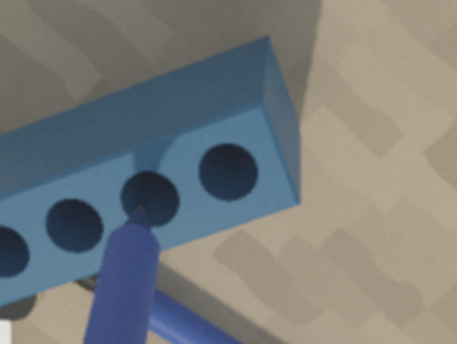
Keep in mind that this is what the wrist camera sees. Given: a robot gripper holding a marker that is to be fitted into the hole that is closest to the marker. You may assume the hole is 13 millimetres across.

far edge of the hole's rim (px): (142, 226)
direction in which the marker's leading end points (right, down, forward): [-0.01, -0.62, 0.79]
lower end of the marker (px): (141, 207)

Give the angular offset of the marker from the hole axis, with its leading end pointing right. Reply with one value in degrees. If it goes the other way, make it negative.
-2.7

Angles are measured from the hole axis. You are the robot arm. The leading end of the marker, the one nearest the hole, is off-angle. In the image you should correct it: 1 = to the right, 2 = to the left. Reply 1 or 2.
1
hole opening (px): (150, 199)
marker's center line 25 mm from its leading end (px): (130, 263)
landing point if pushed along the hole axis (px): (141, 205)

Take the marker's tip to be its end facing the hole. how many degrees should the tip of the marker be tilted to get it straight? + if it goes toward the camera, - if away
-3.3°

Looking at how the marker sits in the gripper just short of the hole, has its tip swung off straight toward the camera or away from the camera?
Its tip has swung 3.3° toward the camera.

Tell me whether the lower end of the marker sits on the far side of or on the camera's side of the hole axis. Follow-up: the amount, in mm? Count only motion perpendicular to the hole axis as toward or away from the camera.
2 mm to the far side

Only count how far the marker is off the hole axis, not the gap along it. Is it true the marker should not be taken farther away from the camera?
Yes
